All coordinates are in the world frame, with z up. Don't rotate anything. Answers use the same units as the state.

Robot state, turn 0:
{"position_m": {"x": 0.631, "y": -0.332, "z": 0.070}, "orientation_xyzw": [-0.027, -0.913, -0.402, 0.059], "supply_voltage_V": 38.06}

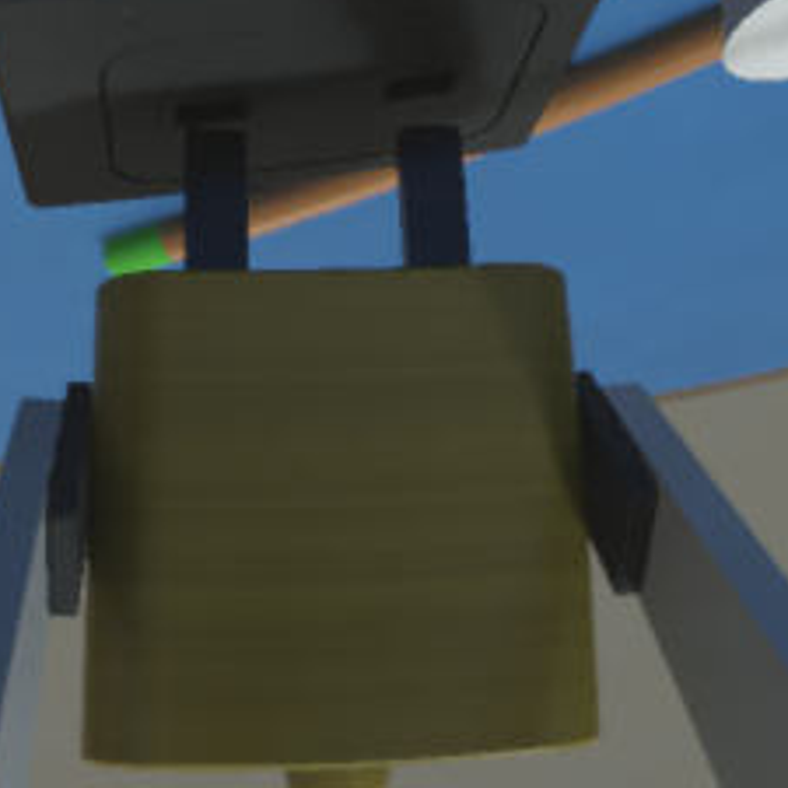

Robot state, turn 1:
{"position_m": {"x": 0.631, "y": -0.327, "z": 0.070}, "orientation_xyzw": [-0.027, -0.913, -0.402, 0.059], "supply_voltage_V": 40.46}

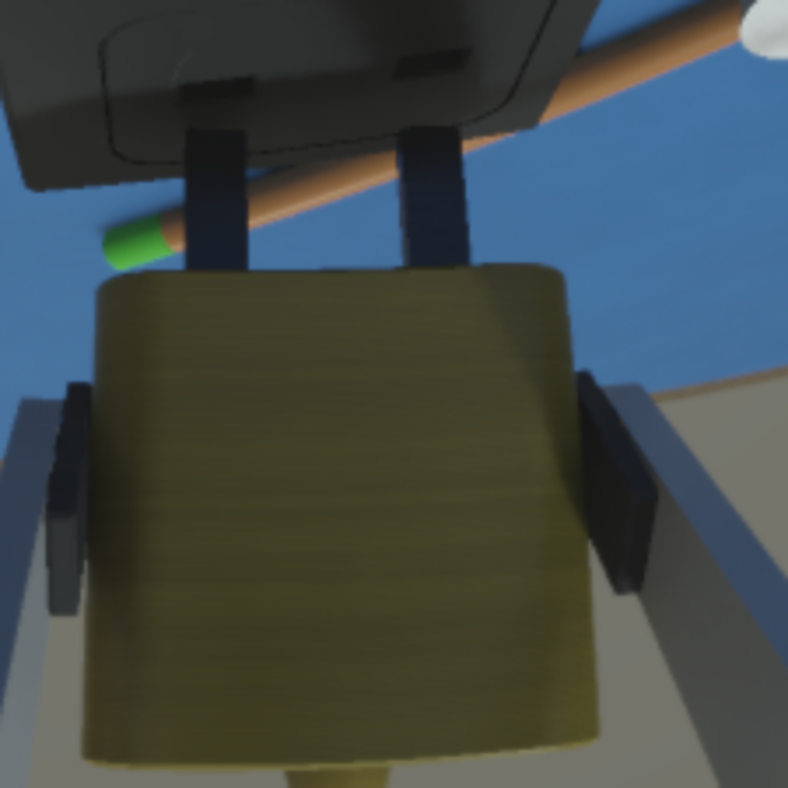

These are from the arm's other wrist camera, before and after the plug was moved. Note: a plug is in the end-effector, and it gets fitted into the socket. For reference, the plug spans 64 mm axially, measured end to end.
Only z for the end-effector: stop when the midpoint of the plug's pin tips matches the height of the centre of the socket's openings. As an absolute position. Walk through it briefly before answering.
Now at {"x": 0.631, "y": -0.327, "z": 0.070}
Move by {"x": 0.000, "y": 0.000, "z": -0.003}
x: 0.631 + 0.000 = 0.631
y: -0.327 + 0.000 = -0.327
z: 0.070 - 0.003 = 0.067
Final answer: {"x": 0.631, "y": -0.327, "z": 0.067}

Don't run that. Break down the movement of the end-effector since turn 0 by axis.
{"x": 0.000, "y": 0.005, "z": 0.000}
